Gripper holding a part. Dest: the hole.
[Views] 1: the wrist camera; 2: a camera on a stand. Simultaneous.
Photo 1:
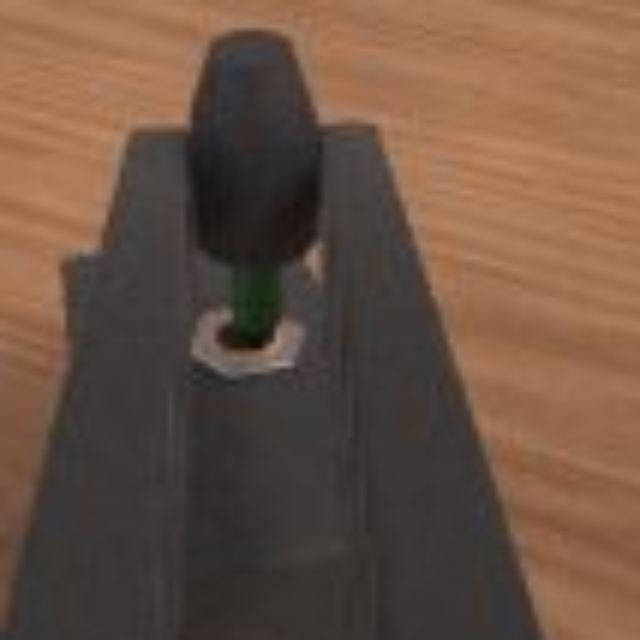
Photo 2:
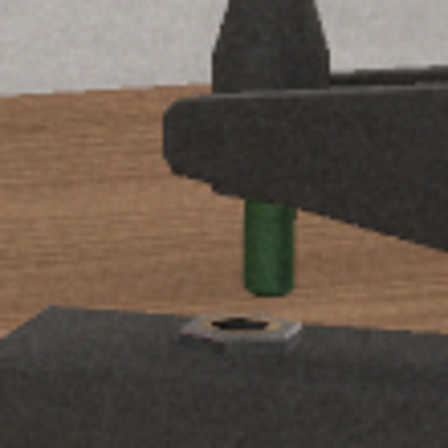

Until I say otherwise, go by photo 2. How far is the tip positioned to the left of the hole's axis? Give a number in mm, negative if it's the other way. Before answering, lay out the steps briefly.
Tip at [269, 294], hole at [240, 324]
Gap along the axis ≈ 3.3 mm
Pushed straight in, it lands at [268, 325]
Its miss has a component of 27.7 px right
Scale that way ≈ 9.6 px/mm
Offset = 27.7 / 9.6 = 2.9 mm
Final answer: -2.9
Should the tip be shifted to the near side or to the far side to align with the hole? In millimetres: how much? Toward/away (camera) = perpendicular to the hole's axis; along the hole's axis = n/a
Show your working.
Photo 2: tip at [269, 294], hole at [240, 324]
Photo 1: tip at [258, 324], hole at [245, 336]
Let g be the gap along the axis, d the offset away from photo 2's camera, and s the offset to the right in photo 2
s ≈ 2.9 mm
In photo 2 it looks 3.2 mm out along the axis: 0.98 g + 0.21 d = 3.2
In photo 1 it looks 1.4 mm across the axis (right is positive): 0.86 d + 0.5 s = 1.4
Solving: g = 3.3 mm, d = -0.1 mm
Final answer: Far side, 0.1 mm
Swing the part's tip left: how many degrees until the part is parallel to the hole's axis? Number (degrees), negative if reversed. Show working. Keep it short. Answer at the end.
Tip at [269, 294]
20 mm back along its center line: [270, 104]
If it were straight, that would be at [272, 104]
The difference has a component of 1.4 px left
At about 9.71 px/mm, that's 1.4 / 9.71 = 0.1 mm
Its tail end leans asin(0.1 / 20) = 0° that way
Final answer: 0
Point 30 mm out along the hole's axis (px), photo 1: [236, 88]
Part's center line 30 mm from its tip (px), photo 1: [250, 67]
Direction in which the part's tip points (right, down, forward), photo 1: [0.05, 0.87, 0.49]
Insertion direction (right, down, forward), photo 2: [-0.02, 0.98, 0.20]
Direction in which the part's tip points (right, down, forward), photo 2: [-0.01, 0.98, 0.20]
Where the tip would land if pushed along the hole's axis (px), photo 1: [259, 349]
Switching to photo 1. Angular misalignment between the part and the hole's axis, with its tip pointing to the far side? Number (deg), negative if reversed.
0
